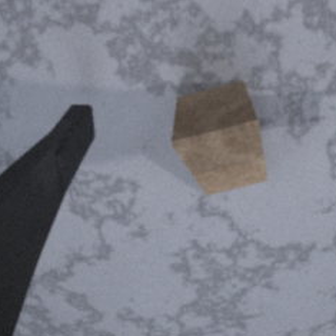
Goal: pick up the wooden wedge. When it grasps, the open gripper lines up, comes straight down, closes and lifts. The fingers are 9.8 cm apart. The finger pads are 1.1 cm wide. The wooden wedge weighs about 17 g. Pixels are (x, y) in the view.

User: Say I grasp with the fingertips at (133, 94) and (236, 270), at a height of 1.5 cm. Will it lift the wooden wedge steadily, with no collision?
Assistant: No
